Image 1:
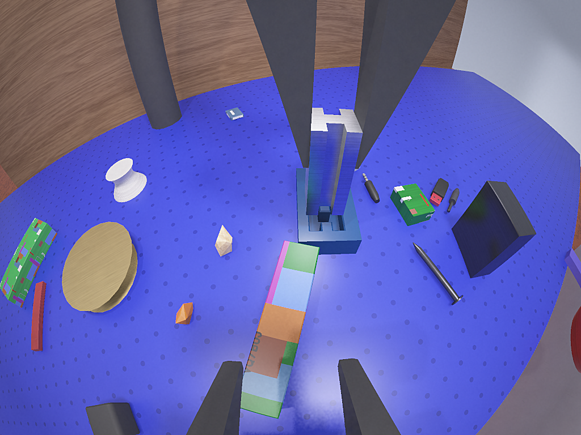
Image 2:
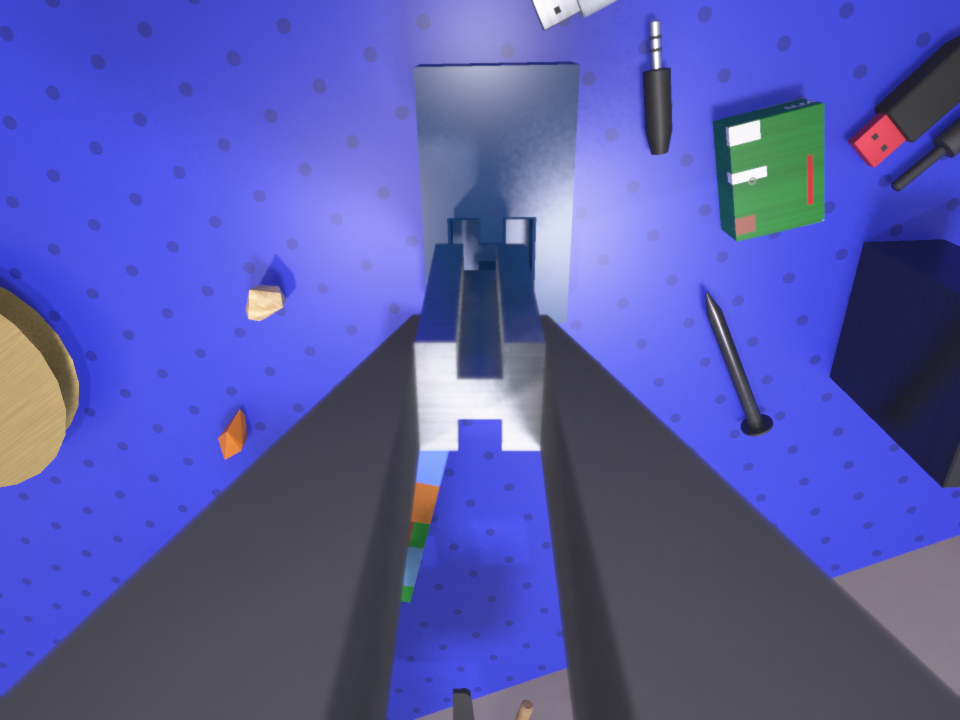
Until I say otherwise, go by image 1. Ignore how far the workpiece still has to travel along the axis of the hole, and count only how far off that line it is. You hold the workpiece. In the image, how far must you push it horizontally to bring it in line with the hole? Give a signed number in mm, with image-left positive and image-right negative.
-3.6 mm
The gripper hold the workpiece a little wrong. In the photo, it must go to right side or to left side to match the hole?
Right side
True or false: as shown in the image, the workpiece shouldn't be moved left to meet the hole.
True
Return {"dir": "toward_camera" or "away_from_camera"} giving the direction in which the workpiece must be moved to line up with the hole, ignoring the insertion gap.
{"dir": "away_from_camera"}
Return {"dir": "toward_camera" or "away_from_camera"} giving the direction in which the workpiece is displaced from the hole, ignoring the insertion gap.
{"dir": "toward_camera"}
